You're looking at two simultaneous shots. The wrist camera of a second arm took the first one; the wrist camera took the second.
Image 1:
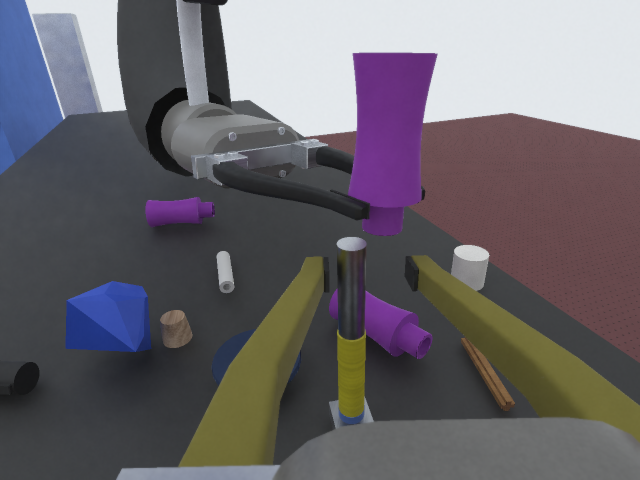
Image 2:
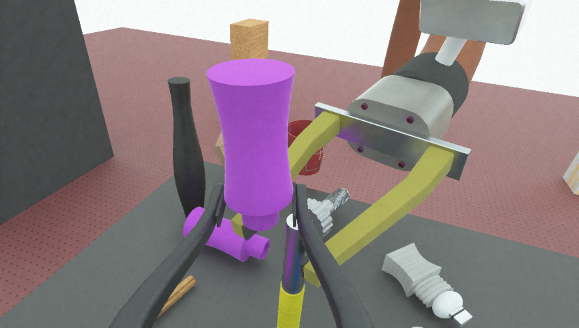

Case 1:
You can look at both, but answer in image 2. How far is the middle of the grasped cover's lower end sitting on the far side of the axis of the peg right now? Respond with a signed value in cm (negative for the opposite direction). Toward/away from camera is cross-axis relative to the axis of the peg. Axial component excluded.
-0.1
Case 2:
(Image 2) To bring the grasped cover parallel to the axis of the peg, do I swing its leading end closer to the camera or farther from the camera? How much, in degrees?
Closer, 1°
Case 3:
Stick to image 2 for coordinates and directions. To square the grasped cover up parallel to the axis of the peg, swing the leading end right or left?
Left
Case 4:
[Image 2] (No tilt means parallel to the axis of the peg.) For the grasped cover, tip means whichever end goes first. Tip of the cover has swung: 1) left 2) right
2
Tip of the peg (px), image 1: (351, 243)
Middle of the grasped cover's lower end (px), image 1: (381, 228)
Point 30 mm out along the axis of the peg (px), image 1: (351, 175)
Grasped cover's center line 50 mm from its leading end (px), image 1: (390, 112)
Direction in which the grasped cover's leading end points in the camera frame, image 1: [-0.01, 0.91, 0.41]
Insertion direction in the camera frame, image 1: [0.03, 0.89, 0.46]
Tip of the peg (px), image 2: (299, 221)
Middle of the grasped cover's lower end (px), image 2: (260, 218)
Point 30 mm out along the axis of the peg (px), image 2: (305, 169)
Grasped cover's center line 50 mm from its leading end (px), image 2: (254, 124)
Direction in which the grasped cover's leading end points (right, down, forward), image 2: [0.00, 0.84, 0.55]
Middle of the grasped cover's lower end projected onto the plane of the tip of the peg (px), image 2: (260, 219)
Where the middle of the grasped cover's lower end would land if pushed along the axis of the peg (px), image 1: (381, 230)
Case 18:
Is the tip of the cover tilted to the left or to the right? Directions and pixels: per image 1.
The tip is tilted to the left.
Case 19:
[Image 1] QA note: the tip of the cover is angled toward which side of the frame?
Left
